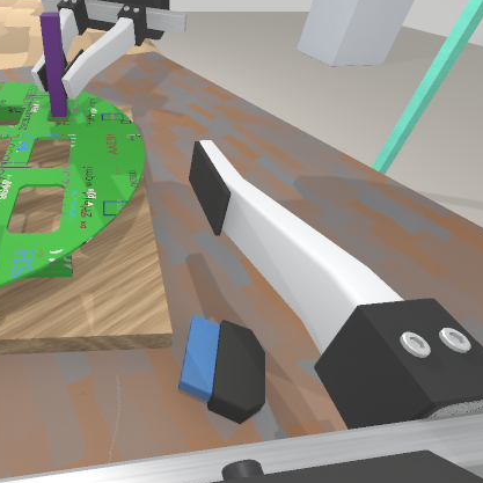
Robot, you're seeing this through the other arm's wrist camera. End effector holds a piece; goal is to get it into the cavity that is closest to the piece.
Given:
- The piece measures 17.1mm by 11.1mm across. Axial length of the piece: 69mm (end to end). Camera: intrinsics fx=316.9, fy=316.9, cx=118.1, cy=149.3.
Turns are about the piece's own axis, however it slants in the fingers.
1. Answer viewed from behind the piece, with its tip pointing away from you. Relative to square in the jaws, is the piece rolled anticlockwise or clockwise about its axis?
Anticlockwise
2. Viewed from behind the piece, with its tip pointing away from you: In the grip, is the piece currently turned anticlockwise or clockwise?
Anticlockwise
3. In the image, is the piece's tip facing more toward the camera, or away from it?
Away
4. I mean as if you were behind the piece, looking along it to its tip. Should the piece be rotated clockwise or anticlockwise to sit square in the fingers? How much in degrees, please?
30° clockwise
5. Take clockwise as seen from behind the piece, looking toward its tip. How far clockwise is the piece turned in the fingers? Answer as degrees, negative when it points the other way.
-30
